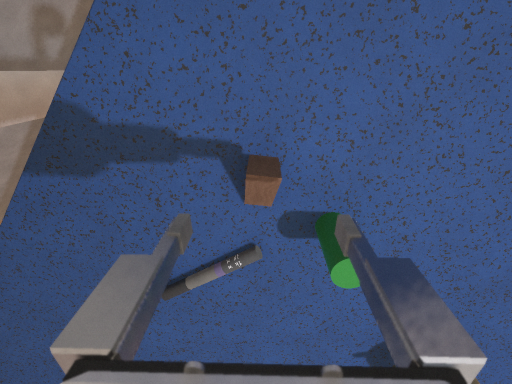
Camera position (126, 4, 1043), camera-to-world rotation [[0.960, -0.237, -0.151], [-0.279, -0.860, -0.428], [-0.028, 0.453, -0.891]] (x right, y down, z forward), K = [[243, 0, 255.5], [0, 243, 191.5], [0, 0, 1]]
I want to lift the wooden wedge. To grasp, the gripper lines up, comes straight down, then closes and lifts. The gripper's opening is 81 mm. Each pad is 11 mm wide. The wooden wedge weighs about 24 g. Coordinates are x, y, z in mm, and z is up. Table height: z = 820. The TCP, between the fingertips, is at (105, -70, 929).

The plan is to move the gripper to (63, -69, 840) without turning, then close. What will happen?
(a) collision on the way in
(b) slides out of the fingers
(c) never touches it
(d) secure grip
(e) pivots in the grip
a

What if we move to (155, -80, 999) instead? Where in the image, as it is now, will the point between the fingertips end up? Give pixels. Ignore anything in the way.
(434, 346)

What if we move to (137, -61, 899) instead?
(308, 174)

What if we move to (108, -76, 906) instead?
(269, 209)

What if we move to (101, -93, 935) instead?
(266, 262)
